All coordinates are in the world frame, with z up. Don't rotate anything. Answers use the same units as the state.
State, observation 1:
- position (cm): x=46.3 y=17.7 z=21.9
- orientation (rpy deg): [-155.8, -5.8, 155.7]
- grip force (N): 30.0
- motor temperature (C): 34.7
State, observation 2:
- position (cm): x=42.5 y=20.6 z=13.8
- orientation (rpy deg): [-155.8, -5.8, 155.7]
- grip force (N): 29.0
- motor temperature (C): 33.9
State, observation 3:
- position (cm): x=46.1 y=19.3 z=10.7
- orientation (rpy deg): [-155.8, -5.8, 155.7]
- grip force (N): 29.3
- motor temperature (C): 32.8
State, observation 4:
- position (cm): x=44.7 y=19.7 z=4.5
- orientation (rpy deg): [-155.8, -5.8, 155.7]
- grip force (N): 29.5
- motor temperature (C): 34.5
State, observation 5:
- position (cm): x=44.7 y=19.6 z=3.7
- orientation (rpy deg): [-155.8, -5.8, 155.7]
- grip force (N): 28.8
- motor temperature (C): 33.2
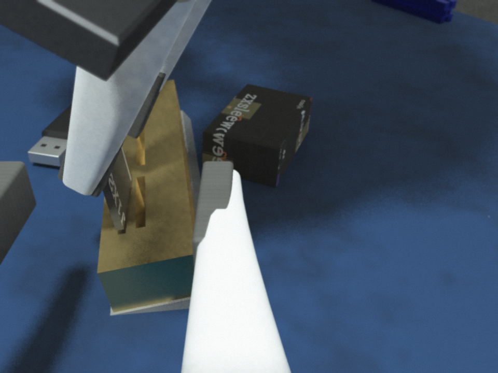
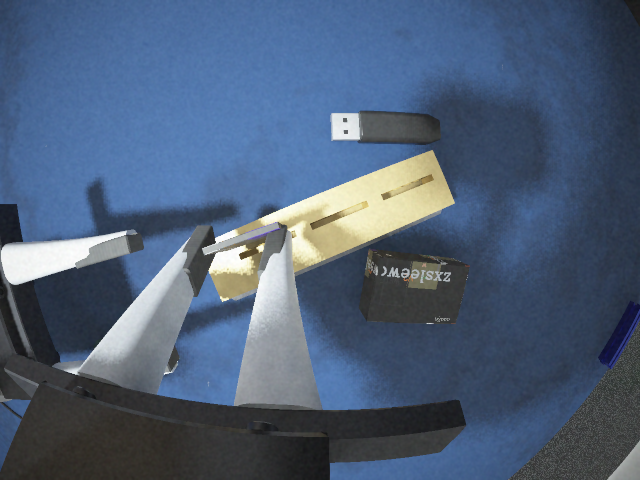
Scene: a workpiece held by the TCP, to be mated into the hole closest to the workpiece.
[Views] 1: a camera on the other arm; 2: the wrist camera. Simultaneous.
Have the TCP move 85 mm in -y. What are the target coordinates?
x=44.7 y=11.1 z=3.7
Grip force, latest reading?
28.8 N
